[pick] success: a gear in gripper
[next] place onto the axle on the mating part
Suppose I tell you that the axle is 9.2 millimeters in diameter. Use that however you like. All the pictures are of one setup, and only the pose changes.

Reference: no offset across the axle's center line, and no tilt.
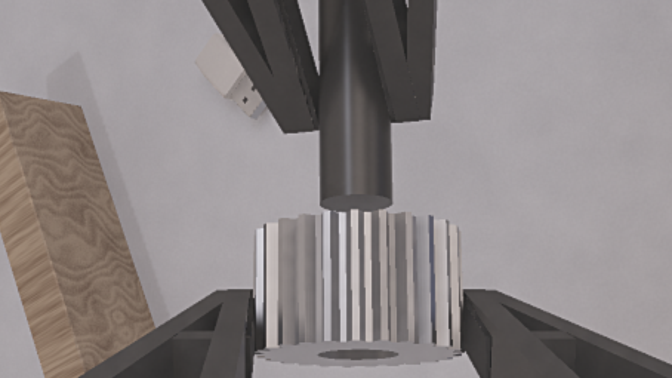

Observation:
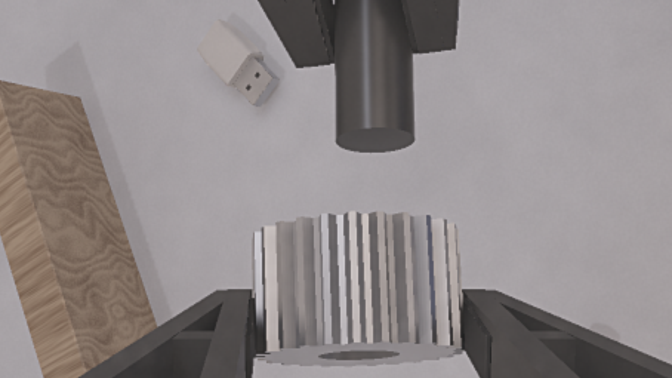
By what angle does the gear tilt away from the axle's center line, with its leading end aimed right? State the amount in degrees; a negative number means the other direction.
-1
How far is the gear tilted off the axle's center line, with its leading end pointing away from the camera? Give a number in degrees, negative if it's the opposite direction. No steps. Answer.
-2
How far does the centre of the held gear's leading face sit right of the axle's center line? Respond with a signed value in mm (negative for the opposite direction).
-2.7
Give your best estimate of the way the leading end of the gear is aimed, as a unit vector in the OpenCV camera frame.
[-0.02, -0.98, 0.19]

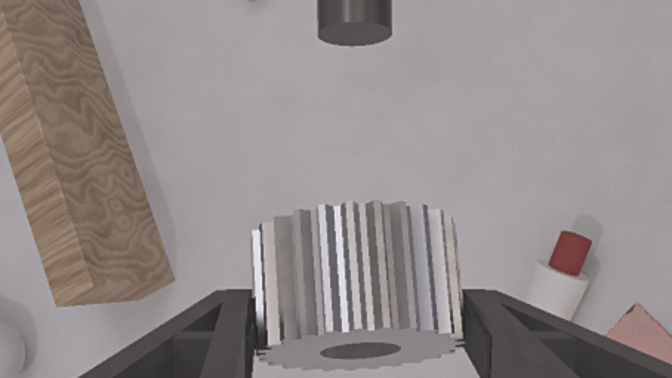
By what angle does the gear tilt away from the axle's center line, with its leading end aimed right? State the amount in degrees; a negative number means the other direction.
-4
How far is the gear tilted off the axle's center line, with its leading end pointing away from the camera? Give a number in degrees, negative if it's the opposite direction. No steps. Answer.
8
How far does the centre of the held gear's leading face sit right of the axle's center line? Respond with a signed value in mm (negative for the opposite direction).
-0.5
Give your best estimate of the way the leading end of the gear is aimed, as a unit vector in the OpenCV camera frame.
[-0.05, -0.96, 0.26]

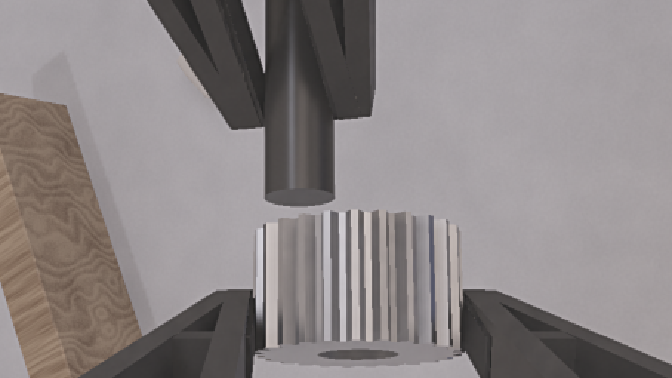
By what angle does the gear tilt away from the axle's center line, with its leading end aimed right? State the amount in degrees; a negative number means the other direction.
0
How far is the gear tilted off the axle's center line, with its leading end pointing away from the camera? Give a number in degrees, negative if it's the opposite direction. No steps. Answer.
0
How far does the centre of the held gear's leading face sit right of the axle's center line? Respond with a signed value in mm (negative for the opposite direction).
7.2
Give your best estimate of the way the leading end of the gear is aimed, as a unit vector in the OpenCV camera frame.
[0.00, -0.98, 0.20]
